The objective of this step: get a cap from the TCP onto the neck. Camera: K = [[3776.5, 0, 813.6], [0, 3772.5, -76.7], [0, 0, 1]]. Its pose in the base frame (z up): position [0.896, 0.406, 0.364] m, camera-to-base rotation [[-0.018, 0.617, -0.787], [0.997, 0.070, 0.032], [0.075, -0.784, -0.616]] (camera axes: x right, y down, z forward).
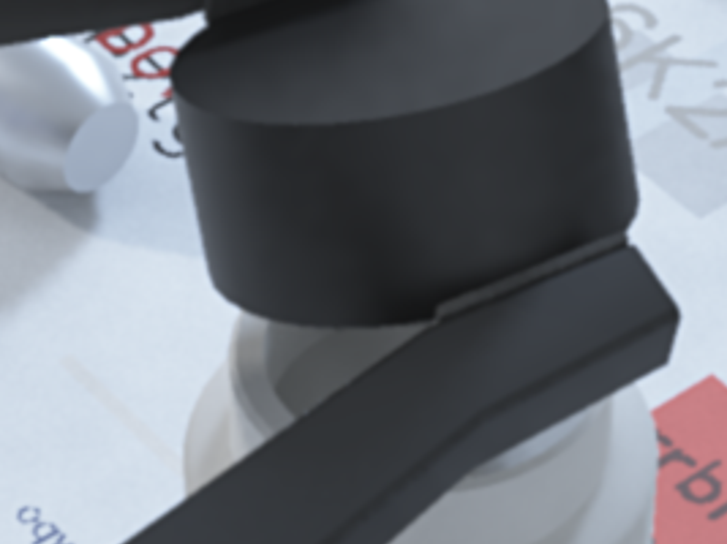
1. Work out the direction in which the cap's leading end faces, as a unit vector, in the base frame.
[0.31, 0.20, -0.93]
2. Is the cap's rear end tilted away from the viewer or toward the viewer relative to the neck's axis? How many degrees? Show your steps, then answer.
If it were straight, the cap would be seen about 47° from end-on
It's seen about 67° from end-on
Its rear end leans 67 - 47 = 20° away from the viewer, so its leading end points toward the viewer
=> 20° away
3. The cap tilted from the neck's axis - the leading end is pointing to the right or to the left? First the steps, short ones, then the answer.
Leading end at (425, 232)
20 mm back along its center line: (390, 38)
If it were straight, that would be at (427, 73)
The difference has a component of 38.3 px to the left
At about 10.84 px/mm, that's 38.3 / 10.84 = 3.5 mm
Its rear end leans asin(3.5 / 20) = 10° that way, so its leading end points to the right
=> Right
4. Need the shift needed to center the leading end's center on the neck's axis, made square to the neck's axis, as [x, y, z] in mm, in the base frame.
[0.0, 0.0, 0.0]
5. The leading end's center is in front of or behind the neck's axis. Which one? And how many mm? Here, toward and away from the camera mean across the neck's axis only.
0.0 mm
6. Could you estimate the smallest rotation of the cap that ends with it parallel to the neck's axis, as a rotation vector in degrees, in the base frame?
[-12, 18, 0]
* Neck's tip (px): (423, 346)
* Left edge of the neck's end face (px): (235, 345)
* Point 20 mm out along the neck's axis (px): (425, 195)
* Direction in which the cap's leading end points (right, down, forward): [0.13, 0.93, 0.33]
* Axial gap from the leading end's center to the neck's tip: 15.2 mm
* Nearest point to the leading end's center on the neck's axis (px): (425, 232)
